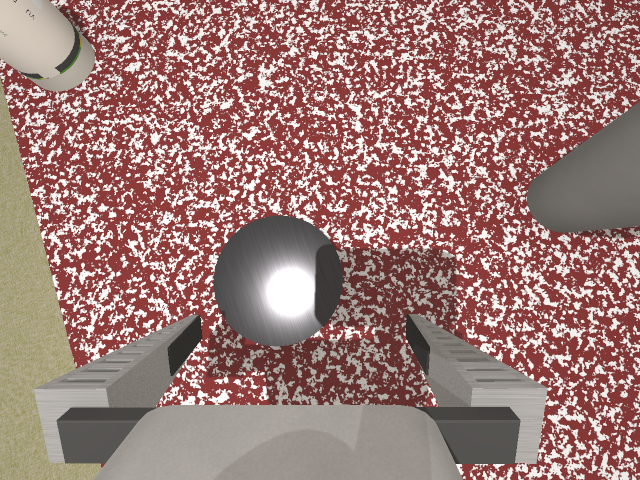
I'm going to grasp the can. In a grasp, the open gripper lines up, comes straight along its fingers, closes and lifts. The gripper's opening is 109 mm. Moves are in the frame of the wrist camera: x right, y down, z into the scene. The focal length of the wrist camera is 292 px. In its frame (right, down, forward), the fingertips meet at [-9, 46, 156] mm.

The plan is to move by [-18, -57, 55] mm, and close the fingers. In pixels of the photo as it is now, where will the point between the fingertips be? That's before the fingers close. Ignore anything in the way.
[282, 224]

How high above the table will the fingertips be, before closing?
22 mm

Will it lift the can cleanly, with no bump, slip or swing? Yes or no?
No

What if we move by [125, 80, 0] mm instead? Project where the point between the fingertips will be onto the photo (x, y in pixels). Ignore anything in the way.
[536, 476]

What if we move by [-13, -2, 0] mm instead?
[279, 322]

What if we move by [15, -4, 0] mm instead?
[330, 318]

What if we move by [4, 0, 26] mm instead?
[311, 314]

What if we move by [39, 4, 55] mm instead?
[361, 309]

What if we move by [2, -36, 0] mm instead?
[306, 259]

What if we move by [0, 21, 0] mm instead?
[303, 365]

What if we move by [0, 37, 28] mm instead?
[305, 370]
